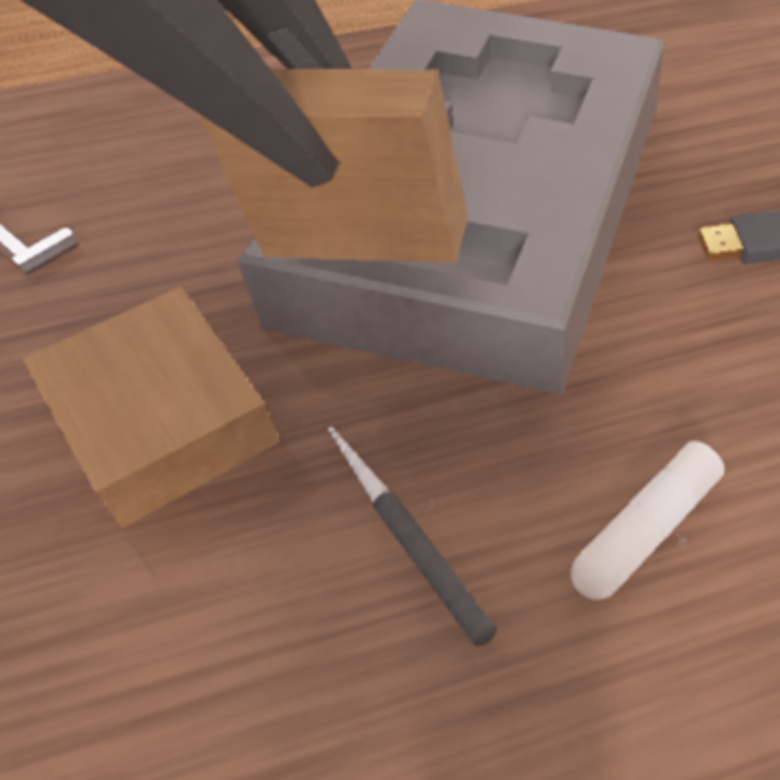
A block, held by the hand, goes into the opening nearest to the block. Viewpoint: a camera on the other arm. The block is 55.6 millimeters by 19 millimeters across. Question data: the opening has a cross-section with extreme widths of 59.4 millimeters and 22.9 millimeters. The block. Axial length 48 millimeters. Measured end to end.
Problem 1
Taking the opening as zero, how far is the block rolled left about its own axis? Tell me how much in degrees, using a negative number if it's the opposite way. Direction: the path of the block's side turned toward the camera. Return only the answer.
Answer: -8
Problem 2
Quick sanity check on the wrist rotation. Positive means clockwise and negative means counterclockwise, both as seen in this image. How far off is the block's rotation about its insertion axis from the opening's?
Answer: -8°
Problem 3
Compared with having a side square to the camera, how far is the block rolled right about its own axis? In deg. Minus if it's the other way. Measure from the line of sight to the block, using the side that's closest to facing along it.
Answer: -26
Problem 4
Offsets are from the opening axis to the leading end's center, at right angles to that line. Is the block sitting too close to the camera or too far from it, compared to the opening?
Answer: Too close
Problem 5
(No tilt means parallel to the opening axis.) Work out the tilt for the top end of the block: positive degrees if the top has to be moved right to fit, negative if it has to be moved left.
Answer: +5°
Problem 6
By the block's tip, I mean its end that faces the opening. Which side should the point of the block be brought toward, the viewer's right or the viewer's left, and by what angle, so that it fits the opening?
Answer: The viewer's left, 5°
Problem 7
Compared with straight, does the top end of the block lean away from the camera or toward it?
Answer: away
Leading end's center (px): [367, 237]
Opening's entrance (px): [423, 239]
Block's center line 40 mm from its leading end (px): [328, 117]
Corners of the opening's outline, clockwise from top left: [346, 197], [528, 233], [507, 285], [316, 246]
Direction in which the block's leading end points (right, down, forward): [0.07, 0.62, 0.78]
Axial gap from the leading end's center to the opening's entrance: 10 mm
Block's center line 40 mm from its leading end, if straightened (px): [342, 119]
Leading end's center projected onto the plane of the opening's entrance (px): [372, 262]
